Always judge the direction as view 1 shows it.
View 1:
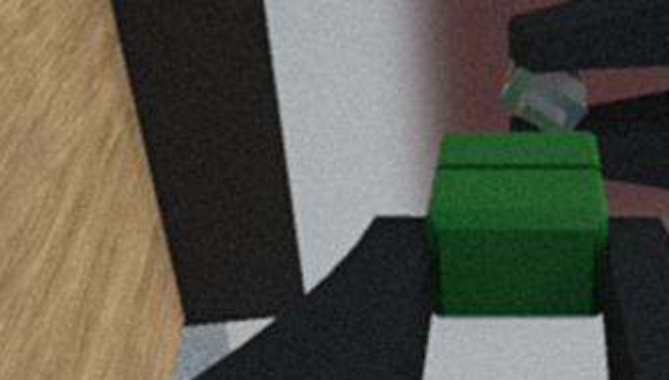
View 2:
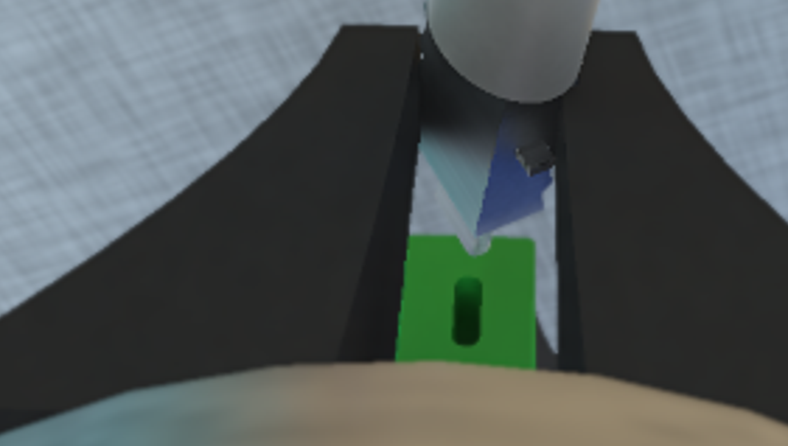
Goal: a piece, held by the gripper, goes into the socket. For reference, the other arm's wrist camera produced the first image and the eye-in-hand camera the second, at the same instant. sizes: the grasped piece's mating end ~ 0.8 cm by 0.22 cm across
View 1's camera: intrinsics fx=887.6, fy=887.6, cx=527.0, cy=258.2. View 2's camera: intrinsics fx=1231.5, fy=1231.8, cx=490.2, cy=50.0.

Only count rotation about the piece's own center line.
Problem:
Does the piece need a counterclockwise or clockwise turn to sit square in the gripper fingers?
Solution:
Counterclockwise
